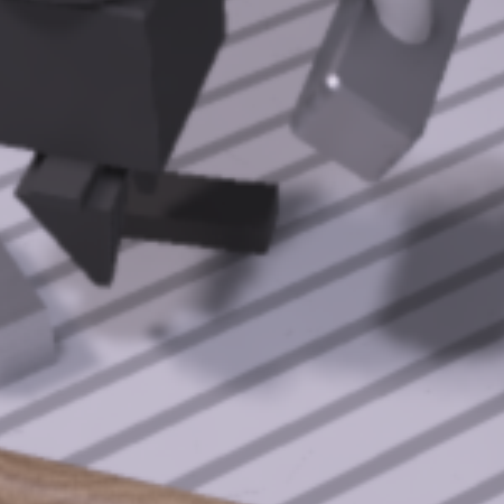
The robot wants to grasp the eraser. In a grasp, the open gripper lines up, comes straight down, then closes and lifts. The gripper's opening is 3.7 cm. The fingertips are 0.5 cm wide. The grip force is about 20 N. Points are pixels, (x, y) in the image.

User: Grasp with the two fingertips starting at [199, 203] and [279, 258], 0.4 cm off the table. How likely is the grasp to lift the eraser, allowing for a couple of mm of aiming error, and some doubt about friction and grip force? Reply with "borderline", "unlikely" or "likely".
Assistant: unlikely
